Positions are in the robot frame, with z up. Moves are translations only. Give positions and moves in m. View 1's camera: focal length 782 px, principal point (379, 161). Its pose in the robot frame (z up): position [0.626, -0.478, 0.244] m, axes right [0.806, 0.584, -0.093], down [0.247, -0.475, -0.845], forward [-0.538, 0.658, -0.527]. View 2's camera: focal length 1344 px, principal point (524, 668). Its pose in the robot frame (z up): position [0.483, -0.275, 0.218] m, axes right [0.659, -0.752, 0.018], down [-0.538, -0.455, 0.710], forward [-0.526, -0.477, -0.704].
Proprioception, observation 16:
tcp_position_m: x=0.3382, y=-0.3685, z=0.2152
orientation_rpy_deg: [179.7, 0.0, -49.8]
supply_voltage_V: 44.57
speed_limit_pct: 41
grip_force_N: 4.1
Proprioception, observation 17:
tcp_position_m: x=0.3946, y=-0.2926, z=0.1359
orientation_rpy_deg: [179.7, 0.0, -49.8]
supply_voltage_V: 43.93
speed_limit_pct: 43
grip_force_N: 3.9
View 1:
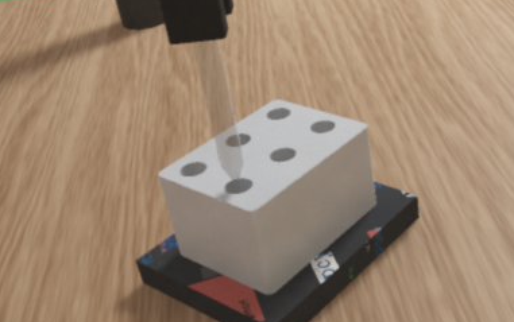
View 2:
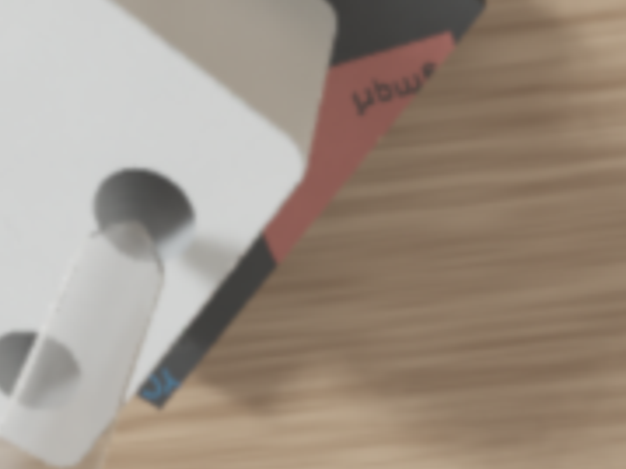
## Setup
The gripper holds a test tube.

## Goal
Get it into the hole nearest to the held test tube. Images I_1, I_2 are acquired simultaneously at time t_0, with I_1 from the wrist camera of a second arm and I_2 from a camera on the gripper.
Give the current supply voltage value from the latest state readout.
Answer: 43.93 V
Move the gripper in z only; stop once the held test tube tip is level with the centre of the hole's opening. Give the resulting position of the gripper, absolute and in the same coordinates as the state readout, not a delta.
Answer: x=0.3946, y=-0.2926, z=0.1334
